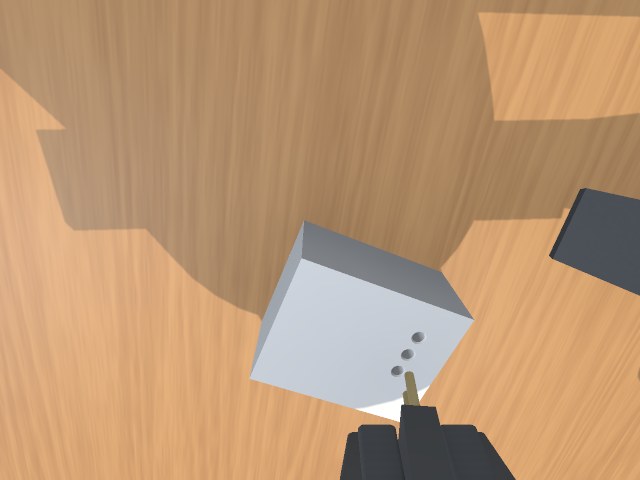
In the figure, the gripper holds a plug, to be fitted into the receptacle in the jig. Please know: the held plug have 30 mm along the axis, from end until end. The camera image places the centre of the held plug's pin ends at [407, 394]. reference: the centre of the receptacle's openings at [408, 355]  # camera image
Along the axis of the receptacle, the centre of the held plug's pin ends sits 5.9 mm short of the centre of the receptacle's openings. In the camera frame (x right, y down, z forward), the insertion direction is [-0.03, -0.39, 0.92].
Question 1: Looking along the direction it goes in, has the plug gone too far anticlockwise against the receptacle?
Yes
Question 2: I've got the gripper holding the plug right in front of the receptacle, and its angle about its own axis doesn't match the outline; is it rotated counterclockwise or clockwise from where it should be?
It's rotated 22.7° counterclockwise from where it should be.
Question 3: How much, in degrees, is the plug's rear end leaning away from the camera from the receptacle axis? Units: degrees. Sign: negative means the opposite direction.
-5.0
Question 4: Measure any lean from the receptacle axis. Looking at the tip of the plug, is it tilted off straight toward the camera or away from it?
Away
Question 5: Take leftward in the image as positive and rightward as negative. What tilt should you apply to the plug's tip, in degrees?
5.6°
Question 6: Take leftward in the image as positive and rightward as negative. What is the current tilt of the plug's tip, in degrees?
-5.6°
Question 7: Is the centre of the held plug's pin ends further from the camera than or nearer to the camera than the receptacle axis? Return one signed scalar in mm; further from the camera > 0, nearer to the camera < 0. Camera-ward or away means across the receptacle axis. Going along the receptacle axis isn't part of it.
5
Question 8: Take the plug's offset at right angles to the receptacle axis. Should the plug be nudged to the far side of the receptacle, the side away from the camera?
No
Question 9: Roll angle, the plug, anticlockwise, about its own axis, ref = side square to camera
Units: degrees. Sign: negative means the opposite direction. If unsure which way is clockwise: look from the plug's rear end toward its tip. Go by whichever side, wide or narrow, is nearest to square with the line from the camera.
-11.6
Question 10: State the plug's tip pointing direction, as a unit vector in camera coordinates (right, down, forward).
[0.09, -0.34, 0.94]
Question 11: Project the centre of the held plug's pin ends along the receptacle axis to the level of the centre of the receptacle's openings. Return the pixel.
[401, 374]
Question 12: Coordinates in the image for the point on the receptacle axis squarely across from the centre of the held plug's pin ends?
[414, 374]
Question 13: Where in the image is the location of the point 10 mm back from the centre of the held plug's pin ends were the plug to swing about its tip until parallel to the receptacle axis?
[419, 435]
